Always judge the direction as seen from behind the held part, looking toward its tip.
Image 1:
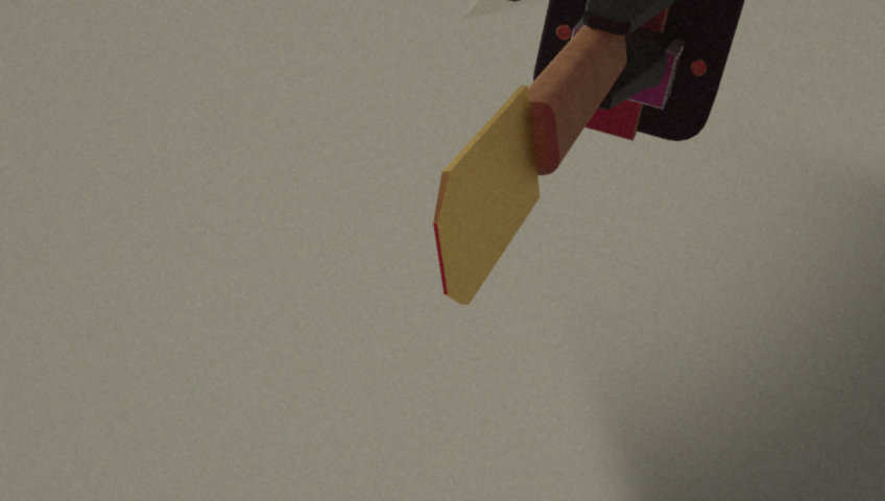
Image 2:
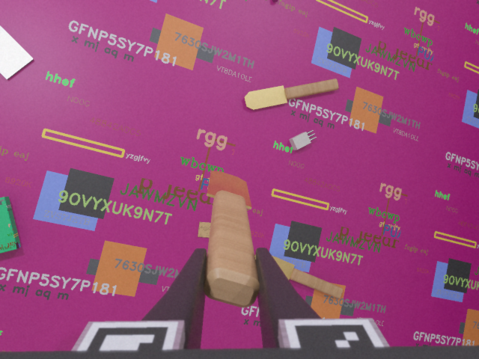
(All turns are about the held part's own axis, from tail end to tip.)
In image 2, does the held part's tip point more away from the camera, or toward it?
Away
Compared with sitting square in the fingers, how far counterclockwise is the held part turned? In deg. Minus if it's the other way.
-18.6
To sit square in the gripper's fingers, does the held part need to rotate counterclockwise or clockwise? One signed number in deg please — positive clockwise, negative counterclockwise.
-18.6
